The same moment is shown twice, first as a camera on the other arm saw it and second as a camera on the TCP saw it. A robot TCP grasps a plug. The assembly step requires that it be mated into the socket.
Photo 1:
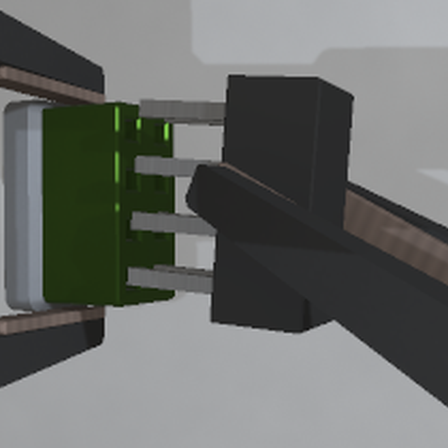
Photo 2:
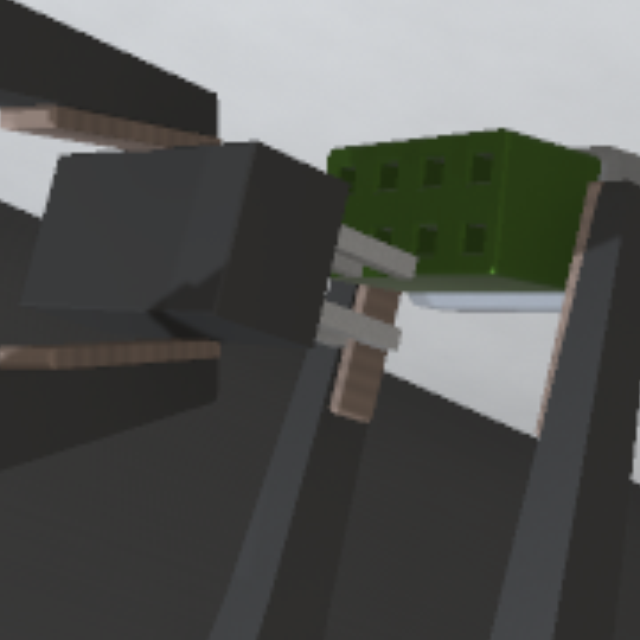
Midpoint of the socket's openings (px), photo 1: (148, 204)
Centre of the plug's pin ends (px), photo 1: (150, 193)
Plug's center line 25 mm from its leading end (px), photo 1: (312, 206)
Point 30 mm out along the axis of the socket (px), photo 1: (314, 202)
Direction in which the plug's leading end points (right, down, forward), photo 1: [-0.93, -0.09, 0.35]
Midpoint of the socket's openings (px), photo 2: (404, 206)
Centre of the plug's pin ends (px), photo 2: (324, 300)
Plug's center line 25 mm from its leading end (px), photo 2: (148, 234)
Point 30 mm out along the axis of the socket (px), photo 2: (187, 156)
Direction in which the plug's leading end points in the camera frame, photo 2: [0.64, 0.27, 0.72]
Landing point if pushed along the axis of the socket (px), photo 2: (385, 311)
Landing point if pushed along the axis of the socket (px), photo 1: (100, 194)

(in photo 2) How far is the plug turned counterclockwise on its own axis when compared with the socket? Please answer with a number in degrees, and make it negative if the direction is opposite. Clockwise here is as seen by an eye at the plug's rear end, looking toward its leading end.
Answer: 0

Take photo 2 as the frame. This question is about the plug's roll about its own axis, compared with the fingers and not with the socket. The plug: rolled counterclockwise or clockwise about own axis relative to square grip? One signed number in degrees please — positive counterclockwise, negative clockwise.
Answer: -1

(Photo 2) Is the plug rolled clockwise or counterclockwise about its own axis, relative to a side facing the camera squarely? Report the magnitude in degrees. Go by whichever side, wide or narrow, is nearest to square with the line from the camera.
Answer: Counterclockwise, 12°

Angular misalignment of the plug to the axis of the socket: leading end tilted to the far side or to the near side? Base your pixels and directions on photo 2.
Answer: Far side

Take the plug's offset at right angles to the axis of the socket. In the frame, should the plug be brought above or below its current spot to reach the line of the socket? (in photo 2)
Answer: Above

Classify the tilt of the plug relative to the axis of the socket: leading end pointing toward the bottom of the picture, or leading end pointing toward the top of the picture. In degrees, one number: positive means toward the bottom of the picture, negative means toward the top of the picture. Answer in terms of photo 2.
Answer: 9
